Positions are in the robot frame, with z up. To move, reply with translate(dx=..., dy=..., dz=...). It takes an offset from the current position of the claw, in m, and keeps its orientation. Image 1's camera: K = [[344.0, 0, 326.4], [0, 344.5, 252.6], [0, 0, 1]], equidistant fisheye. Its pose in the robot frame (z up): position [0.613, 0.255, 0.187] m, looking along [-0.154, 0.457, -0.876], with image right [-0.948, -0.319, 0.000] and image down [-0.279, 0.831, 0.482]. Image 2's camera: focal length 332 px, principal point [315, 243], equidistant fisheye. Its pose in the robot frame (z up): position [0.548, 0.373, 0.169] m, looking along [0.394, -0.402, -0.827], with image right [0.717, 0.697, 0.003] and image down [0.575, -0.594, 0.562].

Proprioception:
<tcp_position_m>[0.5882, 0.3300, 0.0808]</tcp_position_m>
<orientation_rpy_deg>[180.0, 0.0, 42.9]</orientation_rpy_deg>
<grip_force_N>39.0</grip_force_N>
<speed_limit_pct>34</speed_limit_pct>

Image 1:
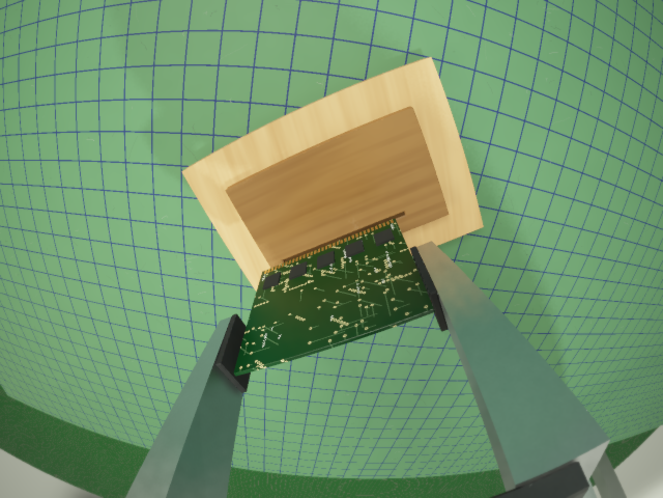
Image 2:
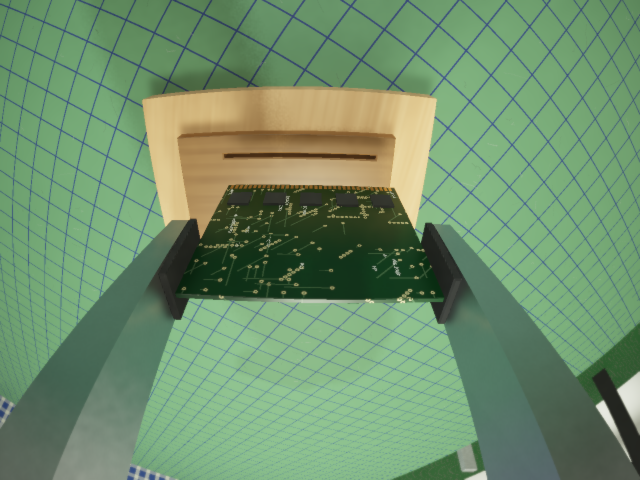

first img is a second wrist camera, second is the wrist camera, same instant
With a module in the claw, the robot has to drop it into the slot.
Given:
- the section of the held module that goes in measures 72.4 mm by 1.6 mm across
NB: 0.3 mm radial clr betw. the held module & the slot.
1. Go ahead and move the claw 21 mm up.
translate(dx=0.0000, dy=0.0000, dz=0.0210)

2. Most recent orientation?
[180.0, 0.0, 42.9]

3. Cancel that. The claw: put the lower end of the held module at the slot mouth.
translate(dx=-0.0097, dy=0.0015, dz=-0.0184)
